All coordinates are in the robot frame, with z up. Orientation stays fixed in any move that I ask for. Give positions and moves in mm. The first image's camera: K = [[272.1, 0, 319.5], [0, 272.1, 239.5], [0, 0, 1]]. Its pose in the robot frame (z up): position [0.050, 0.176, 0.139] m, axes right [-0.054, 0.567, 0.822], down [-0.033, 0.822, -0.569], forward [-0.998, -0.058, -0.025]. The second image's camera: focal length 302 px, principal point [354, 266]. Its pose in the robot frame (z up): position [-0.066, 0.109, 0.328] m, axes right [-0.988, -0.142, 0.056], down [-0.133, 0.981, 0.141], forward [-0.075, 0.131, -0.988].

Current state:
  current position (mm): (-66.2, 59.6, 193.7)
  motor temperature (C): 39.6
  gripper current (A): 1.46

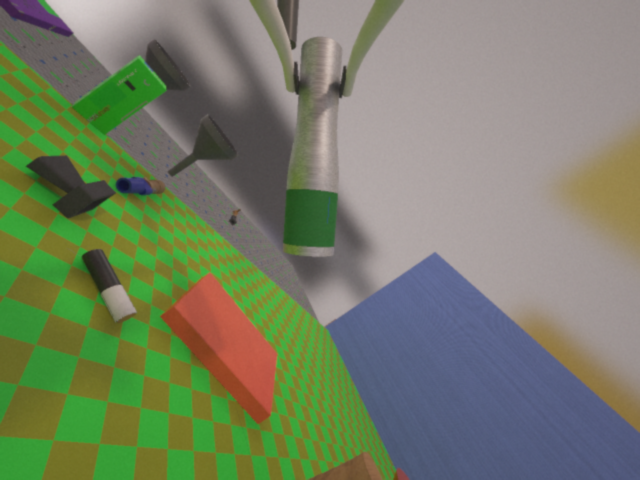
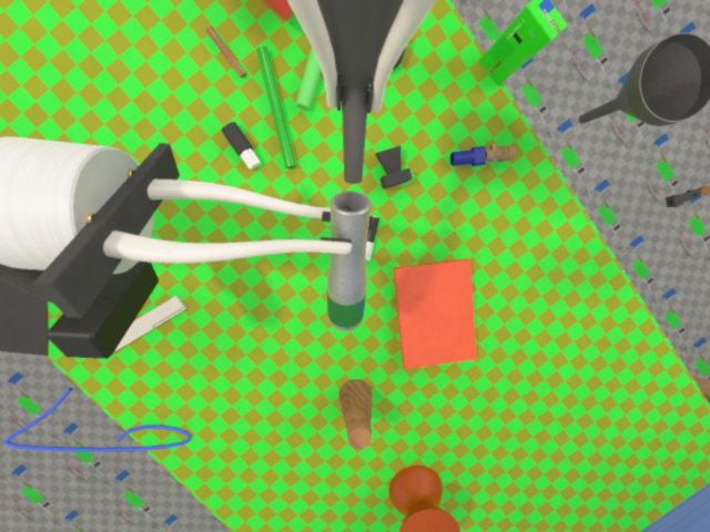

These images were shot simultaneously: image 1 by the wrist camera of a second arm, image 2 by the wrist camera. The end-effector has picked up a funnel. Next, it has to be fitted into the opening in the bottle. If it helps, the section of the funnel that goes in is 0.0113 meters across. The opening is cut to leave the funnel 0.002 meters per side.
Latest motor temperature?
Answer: 39.6 C
